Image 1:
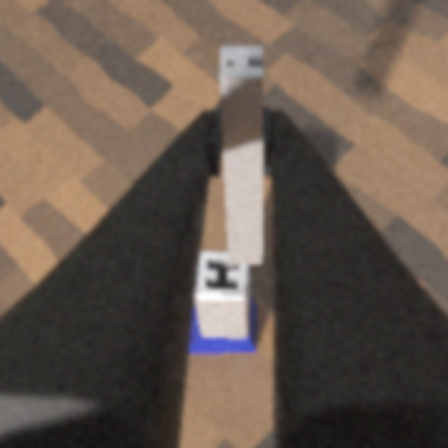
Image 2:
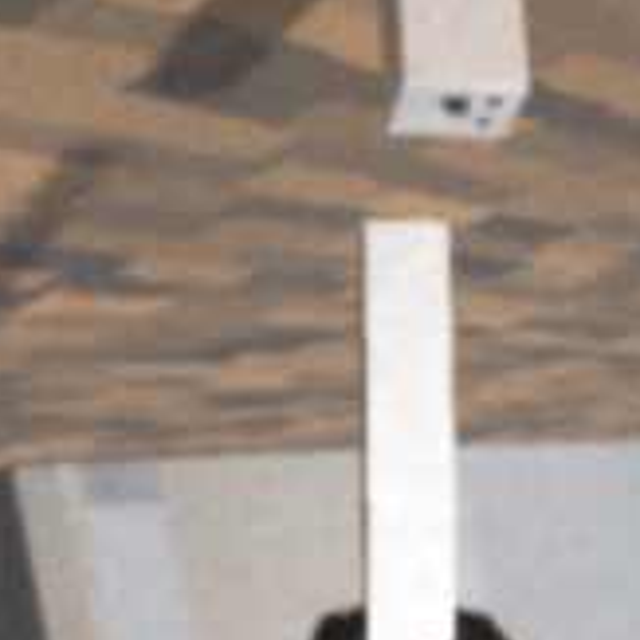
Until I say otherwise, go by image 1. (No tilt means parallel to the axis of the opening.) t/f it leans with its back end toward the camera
false

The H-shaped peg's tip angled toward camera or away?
toward

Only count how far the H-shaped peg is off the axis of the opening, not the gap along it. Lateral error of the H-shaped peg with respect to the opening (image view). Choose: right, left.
Right
